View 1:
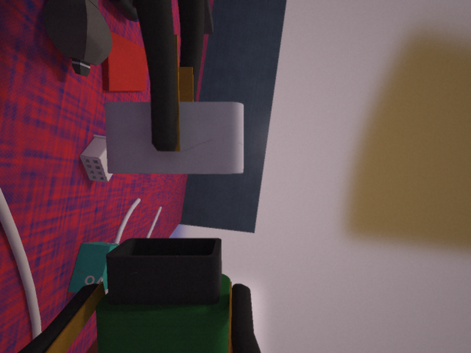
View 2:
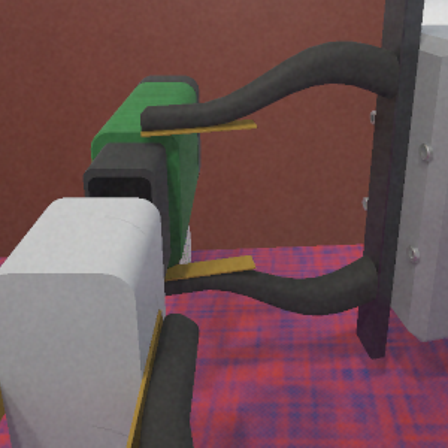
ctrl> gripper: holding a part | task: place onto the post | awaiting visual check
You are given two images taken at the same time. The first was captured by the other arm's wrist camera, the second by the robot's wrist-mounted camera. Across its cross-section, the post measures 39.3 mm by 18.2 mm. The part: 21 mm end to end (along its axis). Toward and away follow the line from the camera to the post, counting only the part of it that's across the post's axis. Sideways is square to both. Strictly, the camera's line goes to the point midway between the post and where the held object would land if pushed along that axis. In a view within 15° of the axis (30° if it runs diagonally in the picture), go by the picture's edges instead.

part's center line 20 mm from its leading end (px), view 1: (180, 112)
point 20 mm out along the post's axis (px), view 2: (100, 291)
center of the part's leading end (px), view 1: (181, 171)
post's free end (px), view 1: (168, 246)
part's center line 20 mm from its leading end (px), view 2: (74, 387)
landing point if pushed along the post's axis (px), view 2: (141, 214)
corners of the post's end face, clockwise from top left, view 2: (81, 168), (154, 168), (161, 299), (95, 299)

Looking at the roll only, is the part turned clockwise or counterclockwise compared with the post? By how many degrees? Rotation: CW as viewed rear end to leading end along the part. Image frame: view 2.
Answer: 0°
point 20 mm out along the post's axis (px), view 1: (167, 194)

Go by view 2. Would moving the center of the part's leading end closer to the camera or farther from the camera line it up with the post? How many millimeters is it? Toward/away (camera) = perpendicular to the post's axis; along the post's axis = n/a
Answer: farther, 8.1 mm

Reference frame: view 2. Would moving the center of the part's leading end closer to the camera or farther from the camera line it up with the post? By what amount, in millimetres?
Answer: farther, 8.1 mm
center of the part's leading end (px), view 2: (110, 294)

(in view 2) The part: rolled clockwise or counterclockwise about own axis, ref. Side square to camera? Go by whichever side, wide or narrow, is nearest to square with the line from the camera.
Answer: counterclockwise
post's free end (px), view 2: (123, 237)
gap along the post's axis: 28.7 mm
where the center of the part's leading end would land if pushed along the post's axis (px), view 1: (183, 252)
